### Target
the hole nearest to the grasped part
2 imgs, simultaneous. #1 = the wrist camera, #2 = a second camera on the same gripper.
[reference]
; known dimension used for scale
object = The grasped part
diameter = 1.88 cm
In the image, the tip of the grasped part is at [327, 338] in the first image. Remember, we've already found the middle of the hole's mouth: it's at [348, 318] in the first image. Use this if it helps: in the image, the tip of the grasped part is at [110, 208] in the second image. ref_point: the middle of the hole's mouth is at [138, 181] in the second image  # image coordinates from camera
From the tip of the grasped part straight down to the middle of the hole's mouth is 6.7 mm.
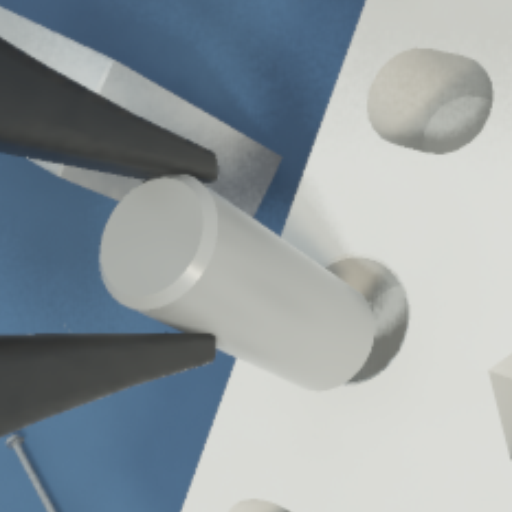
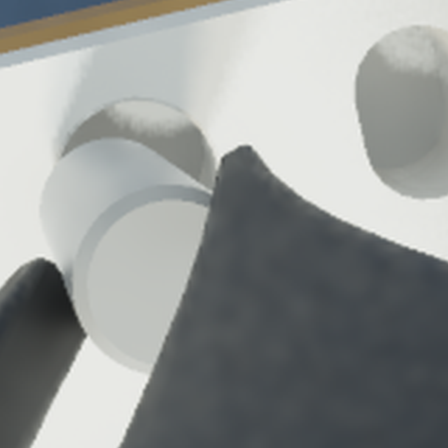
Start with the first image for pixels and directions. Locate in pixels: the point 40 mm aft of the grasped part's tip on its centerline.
[189, 258]

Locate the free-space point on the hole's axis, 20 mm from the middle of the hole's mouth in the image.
[289, 297]

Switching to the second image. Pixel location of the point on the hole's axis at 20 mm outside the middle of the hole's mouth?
[143, 212]

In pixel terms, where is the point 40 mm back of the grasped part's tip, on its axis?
[157, 266]

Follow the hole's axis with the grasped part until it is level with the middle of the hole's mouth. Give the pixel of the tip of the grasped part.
[109, 198]

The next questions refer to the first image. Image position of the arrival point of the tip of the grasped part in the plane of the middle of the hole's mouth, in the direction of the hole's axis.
[346, 344]

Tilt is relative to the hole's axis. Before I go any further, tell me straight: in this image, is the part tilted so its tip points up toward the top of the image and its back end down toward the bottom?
No

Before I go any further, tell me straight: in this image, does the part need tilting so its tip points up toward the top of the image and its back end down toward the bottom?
Yes

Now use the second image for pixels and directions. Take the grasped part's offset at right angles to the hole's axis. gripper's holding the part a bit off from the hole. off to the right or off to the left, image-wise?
to the left

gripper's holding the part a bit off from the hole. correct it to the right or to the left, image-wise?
to the right
